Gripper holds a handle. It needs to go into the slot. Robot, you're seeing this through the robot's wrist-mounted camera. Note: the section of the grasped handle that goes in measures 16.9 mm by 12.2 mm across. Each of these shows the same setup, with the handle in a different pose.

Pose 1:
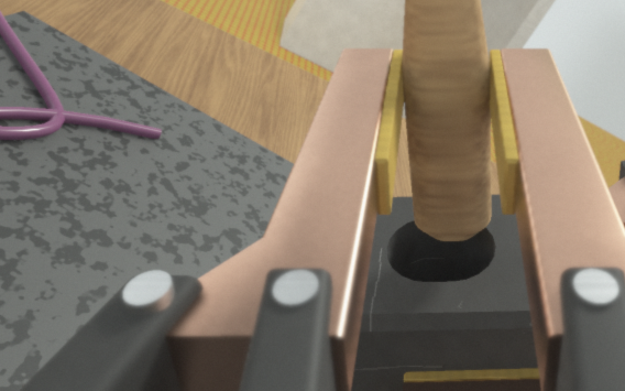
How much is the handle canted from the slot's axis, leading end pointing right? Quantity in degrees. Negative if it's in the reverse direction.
0
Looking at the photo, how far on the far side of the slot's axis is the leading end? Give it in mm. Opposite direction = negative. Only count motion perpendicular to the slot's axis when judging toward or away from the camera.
1
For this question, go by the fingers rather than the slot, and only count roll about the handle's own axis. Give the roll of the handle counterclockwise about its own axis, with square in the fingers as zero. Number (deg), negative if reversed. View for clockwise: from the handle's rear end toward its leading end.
-1
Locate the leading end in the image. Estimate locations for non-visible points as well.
(453, 228)
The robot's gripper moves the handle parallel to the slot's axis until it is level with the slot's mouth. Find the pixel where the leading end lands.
(453, 244)

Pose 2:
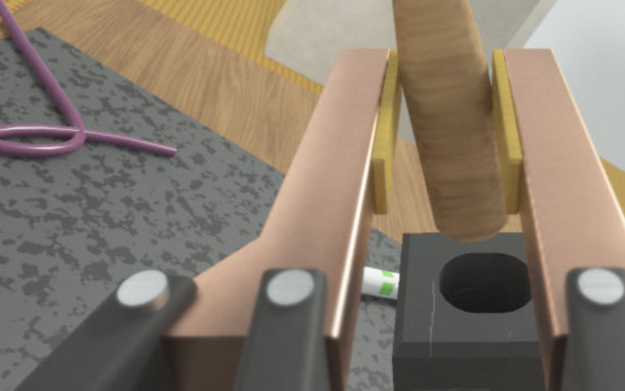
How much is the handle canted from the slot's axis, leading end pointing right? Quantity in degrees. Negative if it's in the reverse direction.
10
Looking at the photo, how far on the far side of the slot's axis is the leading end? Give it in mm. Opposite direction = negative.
-9
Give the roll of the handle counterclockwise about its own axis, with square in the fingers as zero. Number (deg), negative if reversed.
0
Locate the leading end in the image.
(475, 229)
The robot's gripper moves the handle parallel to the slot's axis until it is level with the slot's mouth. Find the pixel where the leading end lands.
(473, 309)

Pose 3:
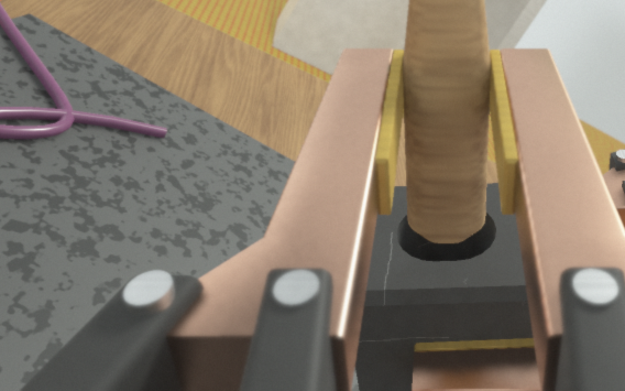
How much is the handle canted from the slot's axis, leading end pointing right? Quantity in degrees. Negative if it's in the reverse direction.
-2
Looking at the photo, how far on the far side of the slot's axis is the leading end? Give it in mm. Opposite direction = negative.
-12
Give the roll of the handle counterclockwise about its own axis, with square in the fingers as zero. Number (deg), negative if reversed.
0
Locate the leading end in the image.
(446, 231)
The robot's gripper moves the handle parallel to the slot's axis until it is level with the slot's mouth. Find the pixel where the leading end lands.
(448, 267)
